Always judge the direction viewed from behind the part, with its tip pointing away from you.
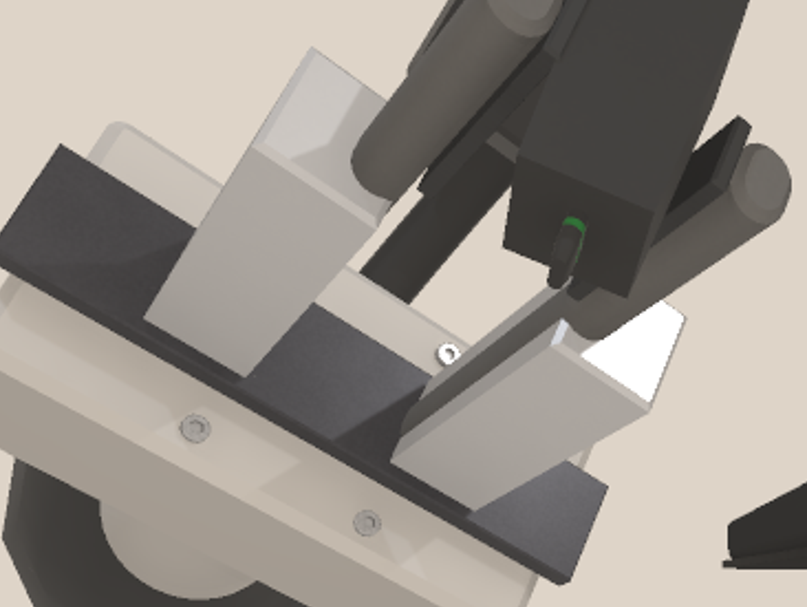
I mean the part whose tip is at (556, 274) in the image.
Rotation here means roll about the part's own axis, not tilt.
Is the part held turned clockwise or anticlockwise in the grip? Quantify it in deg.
clockwise, 22 degrees

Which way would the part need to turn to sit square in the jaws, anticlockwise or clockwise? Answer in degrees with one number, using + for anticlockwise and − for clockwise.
+22
